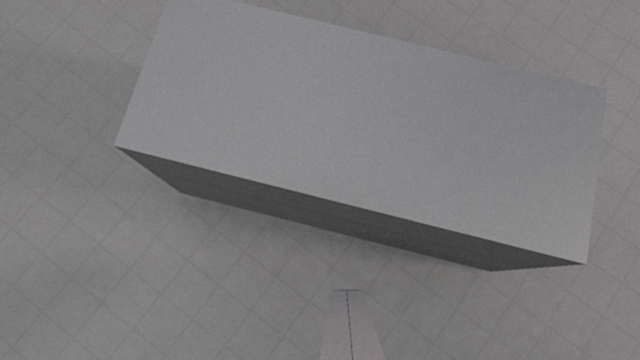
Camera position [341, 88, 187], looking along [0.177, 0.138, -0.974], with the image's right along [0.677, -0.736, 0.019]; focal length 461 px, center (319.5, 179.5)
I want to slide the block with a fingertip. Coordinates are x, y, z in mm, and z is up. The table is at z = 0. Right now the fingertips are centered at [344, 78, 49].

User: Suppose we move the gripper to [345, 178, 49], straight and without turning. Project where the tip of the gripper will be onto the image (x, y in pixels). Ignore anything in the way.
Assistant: [114, 79]

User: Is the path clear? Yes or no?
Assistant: No
